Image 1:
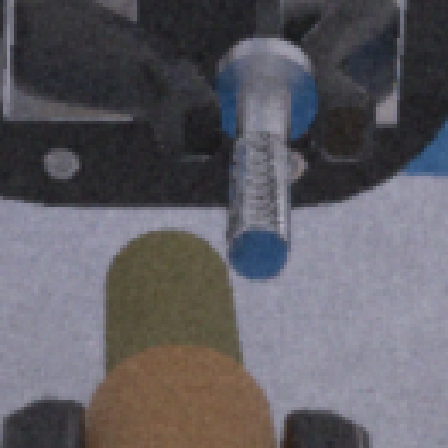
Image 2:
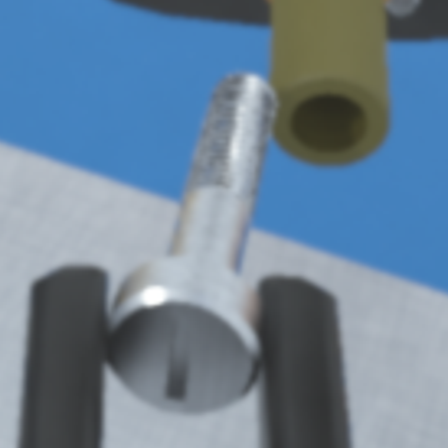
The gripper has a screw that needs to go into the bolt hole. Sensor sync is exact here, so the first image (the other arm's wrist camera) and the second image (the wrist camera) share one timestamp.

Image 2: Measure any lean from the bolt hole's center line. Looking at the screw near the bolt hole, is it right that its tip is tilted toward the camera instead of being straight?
No

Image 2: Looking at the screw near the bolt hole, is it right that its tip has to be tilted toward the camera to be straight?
Yes

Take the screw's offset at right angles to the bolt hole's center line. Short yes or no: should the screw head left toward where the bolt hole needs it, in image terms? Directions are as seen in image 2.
No

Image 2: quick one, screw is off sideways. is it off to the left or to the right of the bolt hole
to the left

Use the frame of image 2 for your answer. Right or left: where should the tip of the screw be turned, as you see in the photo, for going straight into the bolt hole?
left

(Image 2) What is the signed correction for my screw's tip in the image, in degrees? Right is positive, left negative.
-5°

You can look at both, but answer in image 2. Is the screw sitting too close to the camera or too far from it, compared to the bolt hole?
Too close

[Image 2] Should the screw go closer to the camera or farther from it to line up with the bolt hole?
Farther

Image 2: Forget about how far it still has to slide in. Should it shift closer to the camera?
No
